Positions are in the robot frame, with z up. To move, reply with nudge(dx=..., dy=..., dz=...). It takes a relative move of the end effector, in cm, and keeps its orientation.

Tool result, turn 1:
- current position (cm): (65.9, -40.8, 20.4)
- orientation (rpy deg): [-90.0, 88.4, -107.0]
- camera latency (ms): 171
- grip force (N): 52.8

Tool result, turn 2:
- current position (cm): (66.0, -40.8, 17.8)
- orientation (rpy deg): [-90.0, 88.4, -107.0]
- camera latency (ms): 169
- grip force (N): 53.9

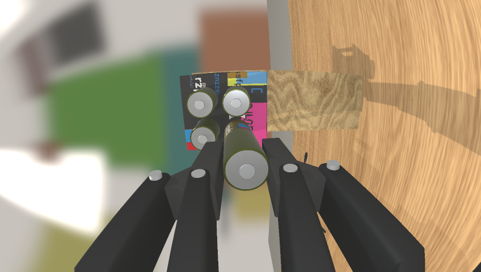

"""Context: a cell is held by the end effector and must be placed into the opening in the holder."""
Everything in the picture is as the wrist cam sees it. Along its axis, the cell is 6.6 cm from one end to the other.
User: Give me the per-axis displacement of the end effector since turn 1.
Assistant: (0.1, 0.0, -2.6)
